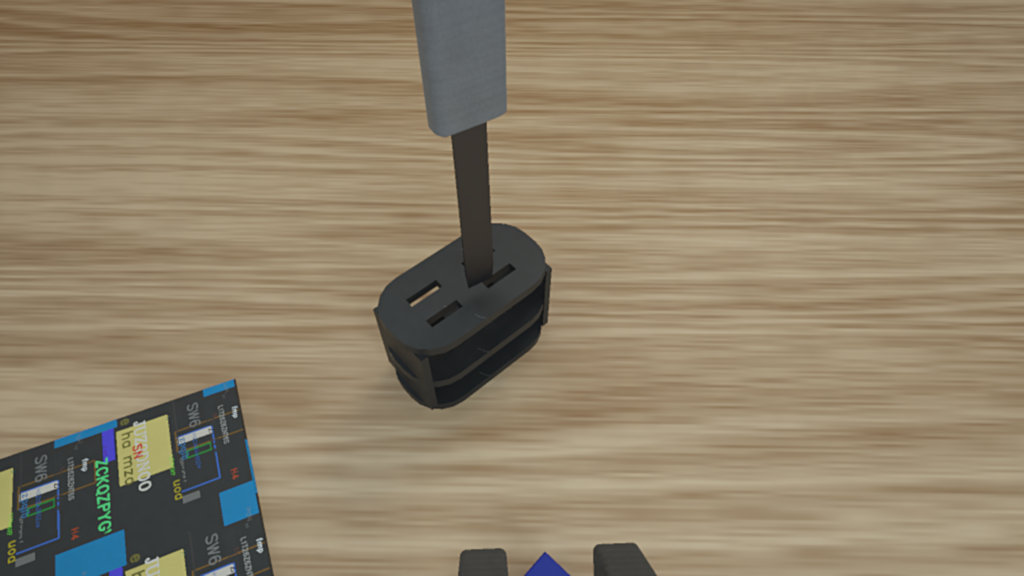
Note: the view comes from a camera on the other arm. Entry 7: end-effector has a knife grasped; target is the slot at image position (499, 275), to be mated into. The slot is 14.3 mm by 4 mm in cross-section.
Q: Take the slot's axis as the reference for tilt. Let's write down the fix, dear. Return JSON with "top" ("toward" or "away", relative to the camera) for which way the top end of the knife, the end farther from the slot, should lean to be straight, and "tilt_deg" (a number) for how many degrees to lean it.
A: {"top": "toward", "tilt_deg": 2}
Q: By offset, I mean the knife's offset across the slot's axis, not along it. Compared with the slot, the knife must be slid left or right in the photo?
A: Right
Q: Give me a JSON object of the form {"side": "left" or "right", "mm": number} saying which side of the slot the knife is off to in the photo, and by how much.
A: {"side": "left", "mm": 7.2}
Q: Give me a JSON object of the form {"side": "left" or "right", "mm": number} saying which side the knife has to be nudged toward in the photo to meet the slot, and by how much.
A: {"side": "right", "mm": 7.2}
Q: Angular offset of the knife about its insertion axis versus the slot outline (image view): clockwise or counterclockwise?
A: clockwise
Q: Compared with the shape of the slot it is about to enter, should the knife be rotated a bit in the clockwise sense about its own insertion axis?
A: No
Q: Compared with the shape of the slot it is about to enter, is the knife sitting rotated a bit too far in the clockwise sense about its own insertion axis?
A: Yes
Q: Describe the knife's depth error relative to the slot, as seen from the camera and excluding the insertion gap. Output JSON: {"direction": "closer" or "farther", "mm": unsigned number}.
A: {"direction": "closer", "mm": 6.2}
